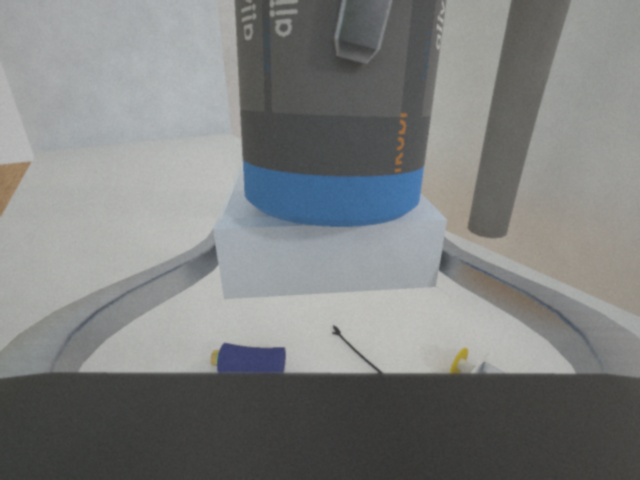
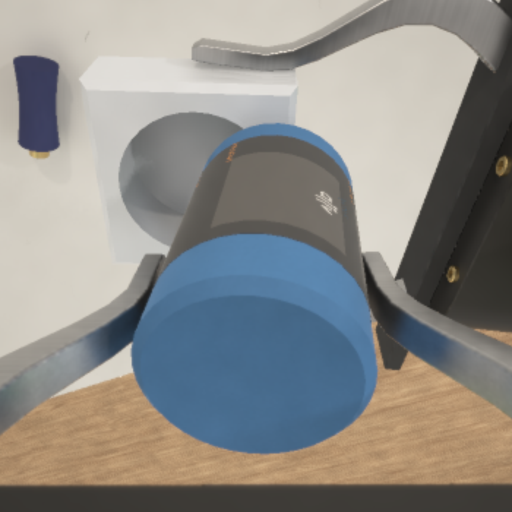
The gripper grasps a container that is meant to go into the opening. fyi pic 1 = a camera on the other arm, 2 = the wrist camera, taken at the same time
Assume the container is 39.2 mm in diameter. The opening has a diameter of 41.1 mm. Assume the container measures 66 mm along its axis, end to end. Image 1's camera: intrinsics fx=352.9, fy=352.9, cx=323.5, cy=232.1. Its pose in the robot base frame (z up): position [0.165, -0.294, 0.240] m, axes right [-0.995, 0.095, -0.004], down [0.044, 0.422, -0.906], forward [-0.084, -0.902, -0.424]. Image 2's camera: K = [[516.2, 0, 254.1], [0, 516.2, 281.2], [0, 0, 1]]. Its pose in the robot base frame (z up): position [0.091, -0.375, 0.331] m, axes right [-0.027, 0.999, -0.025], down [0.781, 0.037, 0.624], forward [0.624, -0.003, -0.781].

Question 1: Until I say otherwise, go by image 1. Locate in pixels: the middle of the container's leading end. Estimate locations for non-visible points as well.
(331, 200)

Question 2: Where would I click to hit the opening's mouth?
(322, 183)

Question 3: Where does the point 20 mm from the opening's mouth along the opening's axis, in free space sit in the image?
(322, 109)

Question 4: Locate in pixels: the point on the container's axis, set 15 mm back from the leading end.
(334, 133)

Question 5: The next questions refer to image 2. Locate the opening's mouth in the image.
(197, 189)

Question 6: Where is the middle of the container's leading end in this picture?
(275, 195)

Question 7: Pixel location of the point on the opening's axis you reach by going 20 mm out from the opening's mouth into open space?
(189, 230)

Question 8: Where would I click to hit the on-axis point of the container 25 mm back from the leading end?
(269, 246)

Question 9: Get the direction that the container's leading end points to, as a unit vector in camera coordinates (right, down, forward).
[0.09, -0.59, 0.81]

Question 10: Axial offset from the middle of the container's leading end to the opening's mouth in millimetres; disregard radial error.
2.4 mm

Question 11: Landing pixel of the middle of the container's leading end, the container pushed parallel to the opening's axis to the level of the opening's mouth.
(275, 190)

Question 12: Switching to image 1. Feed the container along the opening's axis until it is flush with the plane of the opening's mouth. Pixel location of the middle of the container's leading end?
(331, 210)

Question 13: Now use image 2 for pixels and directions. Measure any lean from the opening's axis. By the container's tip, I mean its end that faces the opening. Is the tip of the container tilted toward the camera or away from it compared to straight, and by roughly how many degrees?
Away from the camera, 2°

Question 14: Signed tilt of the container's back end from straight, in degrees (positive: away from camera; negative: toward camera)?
-2°

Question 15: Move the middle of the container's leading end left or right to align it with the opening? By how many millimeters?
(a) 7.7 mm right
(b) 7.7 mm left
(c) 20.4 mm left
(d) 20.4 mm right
c

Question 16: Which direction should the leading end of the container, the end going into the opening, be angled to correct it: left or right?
left

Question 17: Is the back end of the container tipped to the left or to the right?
left

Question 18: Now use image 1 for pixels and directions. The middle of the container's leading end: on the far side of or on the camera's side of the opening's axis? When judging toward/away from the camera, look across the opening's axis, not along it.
camera's side

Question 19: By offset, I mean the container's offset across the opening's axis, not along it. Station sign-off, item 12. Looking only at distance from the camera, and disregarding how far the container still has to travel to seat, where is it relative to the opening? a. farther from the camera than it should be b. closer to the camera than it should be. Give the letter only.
b
